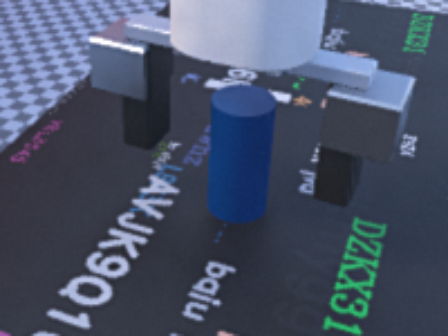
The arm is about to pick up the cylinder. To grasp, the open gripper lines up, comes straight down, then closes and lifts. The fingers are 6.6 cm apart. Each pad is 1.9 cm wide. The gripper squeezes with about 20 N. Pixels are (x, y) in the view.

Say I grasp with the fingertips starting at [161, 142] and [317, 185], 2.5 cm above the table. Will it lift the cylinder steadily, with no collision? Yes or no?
Yes
